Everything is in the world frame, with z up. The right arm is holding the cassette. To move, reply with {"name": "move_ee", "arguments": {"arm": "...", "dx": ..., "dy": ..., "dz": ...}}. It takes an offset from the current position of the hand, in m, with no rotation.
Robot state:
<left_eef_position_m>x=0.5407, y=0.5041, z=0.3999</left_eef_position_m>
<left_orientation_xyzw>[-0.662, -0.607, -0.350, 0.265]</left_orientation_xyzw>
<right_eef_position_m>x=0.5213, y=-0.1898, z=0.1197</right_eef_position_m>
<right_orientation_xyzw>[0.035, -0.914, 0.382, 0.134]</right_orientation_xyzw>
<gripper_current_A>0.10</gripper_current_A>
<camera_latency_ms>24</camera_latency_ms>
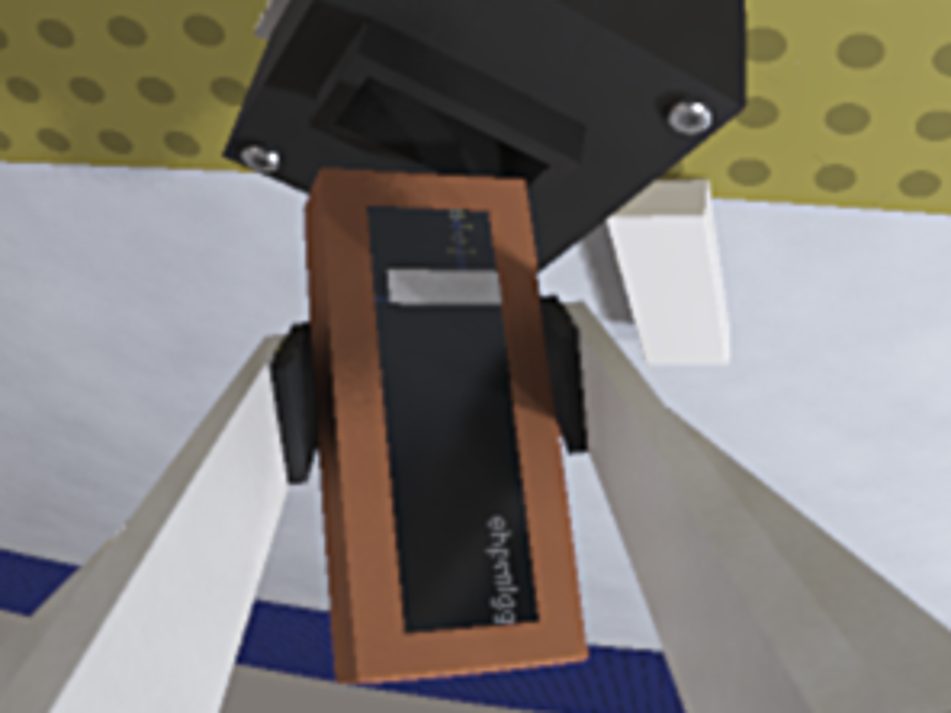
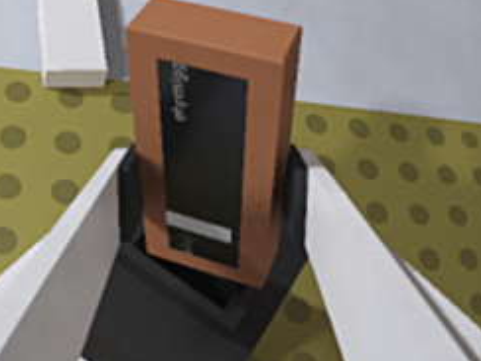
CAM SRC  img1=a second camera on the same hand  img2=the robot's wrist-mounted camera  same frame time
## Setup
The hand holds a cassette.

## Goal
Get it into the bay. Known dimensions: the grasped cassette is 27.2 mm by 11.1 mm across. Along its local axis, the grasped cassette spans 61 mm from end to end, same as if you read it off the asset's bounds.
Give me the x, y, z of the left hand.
x=0.5407, y=0.5041, z=0.3999

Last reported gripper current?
0.10 A

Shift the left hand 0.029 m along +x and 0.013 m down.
{"name": "move_ee", "arguments": {"arm": "left", "dx": 0.0290, "dy": 0.0000, "dz": -0.0130}}

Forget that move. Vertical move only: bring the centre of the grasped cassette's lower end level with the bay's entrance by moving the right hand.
{"name": "move_ee", "arguments": {"arm": "right", "dx": 0.0000, "dy": 0.0000, "dz": -0.0099}}
